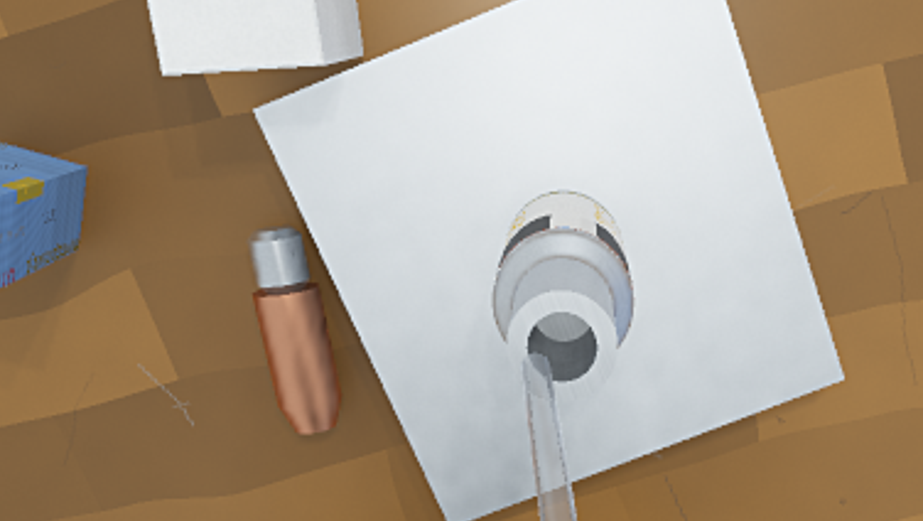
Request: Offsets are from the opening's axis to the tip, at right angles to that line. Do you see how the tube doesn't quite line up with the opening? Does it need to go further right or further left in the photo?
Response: It needs to go further right.
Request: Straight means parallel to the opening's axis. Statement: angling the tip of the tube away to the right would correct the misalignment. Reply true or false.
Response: true
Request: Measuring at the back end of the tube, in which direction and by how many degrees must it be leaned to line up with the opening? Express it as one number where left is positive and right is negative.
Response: +4.2°
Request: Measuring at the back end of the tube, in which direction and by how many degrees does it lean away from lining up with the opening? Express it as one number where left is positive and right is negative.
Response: -4.2°
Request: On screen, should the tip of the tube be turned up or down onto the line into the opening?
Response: down
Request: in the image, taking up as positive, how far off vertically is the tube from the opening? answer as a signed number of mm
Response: -2.5 mm
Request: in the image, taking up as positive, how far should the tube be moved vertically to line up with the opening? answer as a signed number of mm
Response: +2.5 mm
